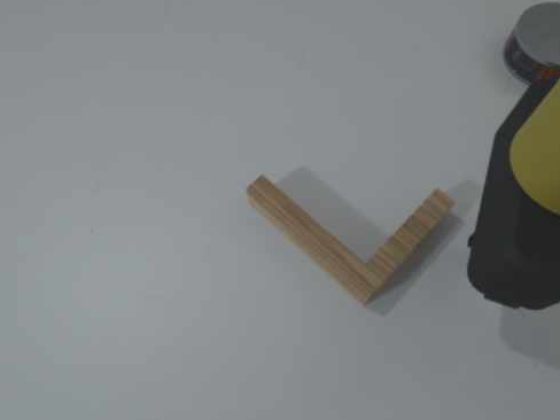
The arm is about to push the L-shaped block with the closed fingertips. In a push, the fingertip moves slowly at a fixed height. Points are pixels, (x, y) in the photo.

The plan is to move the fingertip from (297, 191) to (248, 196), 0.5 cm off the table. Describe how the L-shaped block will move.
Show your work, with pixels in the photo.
In the photo, it goes mostly left.
The center of mass is at (350, 238). Projected to the push's height, it's at (349, 243).
The push's line passes above the center of mass.
Pushing left, above the center of mass, turns it counterclockwise.
Answer: It slides, and turns counterclockwise by about 10° (seen from above).
